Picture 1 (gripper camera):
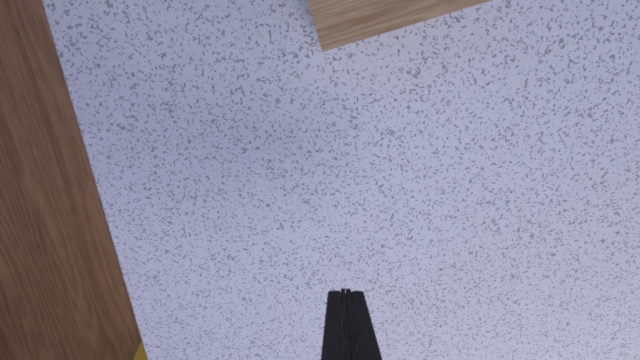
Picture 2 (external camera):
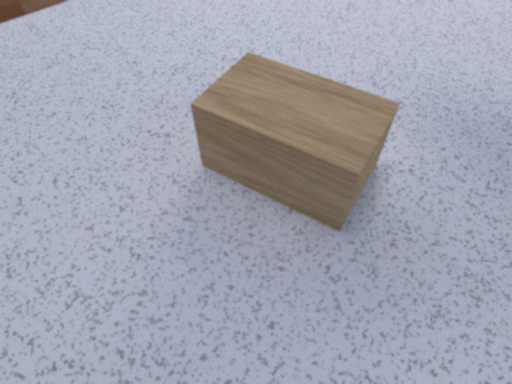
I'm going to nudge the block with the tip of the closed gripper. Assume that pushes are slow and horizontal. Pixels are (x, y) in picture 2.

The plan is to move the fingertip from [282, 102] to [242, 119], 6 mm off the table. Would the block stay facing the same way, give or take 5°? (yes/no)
no
